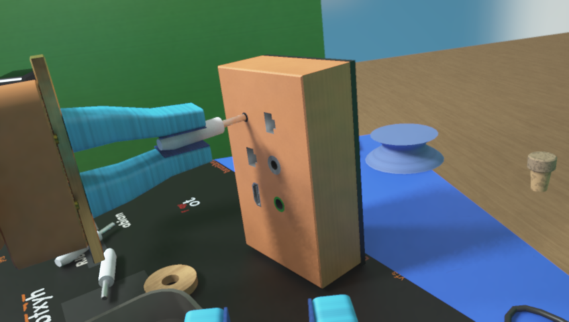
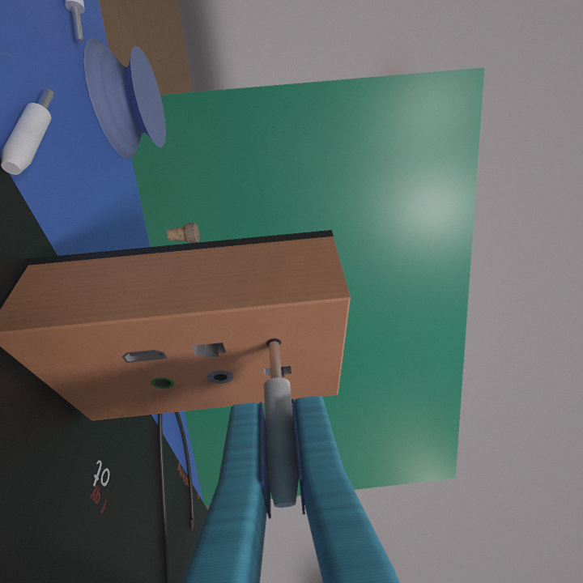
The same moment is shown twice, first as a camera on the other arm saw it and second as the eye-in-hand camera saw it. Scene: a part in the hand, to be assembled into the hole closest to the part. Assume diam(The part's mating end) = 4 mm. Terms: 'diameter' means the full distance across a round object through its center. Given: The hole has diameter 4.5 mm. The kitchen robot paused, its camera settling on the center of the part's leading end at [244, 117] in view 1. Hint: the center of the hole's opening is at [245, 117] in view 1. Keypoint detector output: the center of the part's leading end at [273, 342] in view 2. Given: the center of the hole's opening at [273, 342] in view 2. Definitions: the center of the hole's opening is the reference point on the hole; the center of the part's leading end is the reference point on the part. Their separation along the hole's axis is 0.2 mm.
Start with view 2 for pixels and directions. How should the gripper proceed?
It's lined up and straight, so guide it straight in.
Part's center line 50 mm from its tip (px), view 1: [169, 141]
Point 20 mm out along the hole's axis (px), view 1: [217, 126]
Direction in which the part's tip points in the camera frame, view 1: [0.75, -0.32, 0.58]
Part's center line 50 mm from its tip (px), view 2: [283, 482]
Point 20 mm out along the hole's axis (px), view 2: [276, 389]
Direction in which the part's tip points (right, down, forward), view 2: [-0.09, -0.74, 0.67]
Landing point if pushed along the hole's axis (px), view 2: [273, 342]
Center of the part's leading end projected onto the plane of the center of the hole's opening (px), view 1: [244, 117]

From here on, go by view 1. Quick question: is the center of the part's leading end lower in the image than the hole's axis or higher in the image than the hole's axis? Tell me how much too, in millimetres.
Higher, 0.1 mm
